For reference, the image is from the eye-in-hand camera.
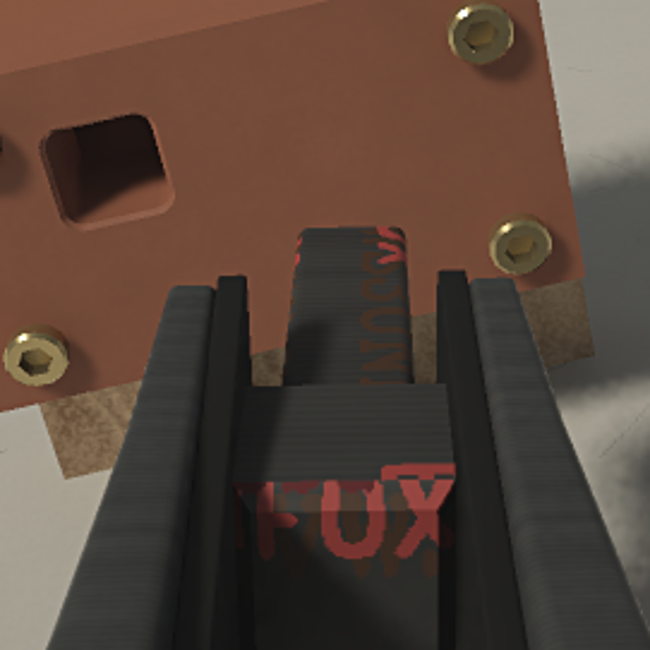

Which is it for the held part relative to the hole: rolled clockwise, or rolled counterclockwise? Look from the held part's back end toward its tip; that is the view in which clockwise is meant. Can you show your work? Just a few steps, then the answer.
Across its tip, its midline runs from (298, 277) to (406, 275)
Matched to the hole, that would run from (299, 286) to (405, 266)
So it's rolled about 11° clockwise
So: clockwise
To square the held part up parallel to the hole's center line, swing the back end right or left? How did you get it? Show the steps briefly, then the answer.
Tip at (352, 276)
30 mm back along its center line: (346, 552)
If it were straight, that would be at (401, 589)
The difference has a component of 57.0 px left
At about 18.64 px/mm, that's 57.0 / 18.64 = 3.1 mm
Its back end leans asin(3.1 / 30) = 6° that way, so its tip points right
So: right
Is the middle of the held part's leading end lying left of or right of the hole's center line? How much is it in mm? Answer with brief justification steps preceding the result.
Tip at (352, 276), hole at (107, 172)
Gap along the axis ≈ 16.4 mm
Pushed straight in, it lands at (335, 171)
Its miss has a component of 228.2 px right
Scale that way ≈ 11.63 px/mm
Offset = 228.2 / 11.63 = 19.6 mm
So: right, 19.6 mm
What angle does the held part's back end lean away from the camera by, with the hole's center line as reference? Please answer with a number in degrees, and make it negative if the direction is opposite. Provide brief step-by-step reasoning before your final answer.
Tip at (352, 276)
30 mm back along its center line: (346, 552)
If it were straight, that would be at (401, 589)
The difference has a component of 36.1 px toward the camera
At about 15.01 px/mm, that's 36.1 / 15.01 = 2.4 mm
Its back end leans asin(2.4 / 30) = 5° that way, so its tip points away from the camera
So: -5
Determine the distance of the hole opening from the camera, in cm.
11.6 cm
